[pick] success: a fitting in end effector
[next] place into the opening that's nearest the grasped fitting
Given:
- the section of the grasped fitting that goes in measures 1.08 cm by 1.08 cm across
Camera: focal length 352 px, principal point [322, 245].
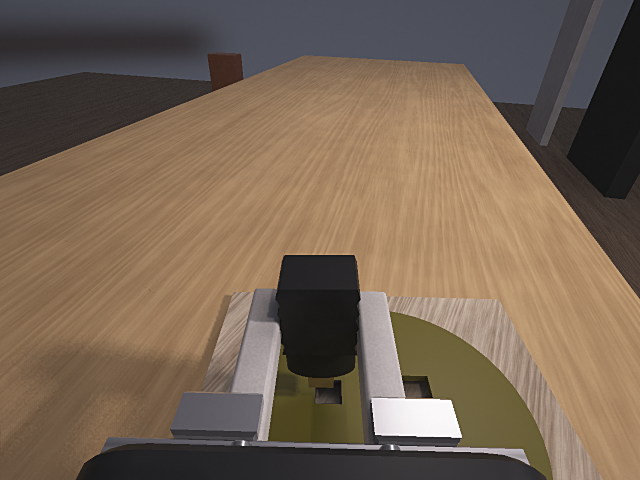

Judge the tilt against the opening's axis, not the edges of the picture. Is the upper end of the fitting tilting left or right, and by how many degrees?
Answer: Left, 2.3 degrees
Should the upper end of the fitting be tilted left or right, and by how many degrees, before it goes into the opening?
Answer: Right, 2.3 degrees
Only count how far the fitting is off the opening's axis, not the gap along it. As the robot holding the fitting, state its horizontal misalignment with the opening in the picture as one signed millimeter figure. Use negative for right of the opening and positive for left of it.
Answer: +3.4 mm
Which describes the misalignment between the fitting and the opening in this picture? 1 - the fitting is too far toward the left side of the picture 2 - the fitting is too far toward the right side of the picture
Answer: 1
